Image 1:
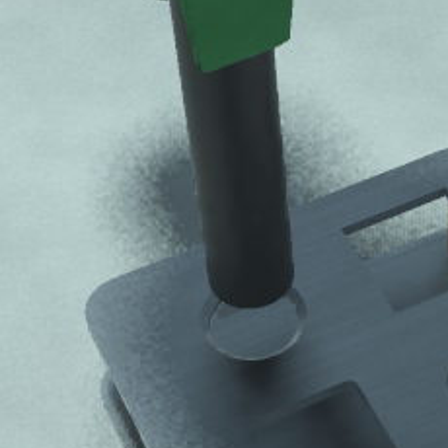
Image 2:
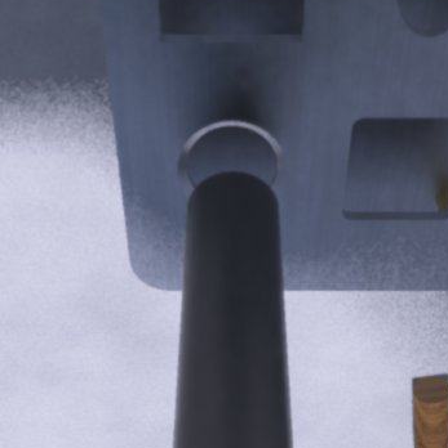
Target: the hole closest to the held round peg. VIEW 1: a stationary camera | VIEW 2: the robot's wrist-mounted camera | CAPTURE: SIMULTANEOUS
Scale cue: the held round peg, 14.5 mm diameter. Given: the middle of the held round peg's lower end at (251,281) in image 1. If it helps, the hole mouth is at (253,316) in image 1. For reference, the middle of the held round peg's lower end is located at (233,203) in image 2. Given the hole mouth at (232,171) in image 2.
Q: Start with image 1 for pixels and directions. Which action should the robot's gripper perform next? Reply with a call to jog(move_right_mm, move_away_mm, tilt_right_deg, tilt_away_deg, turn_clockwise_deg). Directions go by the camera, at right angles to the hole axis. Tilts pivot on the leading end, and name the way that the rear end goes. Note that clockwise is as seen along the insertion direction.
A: jog(-0.4, 0.1, 0, 0, 0)
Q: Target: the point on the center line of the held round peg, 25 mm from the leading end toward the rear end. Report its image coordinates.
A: (240,184)
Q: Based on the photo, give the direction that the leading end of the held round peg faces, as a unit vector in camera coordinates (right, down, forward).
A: [0.05, 0.71, 0.70]
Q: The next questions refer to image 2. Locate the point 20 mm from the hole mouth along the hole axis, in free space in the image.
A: (231,245)
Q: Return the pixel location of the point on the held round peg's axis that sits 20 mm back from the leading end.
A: (233,286)
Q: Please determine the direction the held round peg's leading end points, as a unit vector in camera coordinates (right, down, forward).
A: [0.00, -0.76, 0.65]
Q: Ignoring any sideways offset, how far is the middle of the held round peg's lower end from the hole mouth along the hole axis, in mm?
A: 9.6 mm
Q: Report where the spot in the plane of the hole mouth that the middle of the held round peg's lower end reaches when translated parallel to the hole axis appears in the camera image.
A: (233,169)
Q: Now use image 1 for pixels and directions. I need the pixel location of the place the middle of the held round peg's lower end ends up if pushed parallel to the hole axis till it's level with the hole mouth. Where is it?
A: (255,316)
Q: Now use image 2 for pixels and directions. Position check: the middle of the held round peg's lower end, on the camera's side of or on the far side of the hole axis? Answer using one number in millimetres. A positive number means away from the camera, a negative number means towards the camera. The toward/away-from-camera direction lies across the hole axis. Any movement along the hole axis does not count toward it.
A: -0.3
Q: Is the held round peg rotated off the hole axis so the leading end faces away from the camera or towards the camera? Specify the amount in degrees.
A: 0°
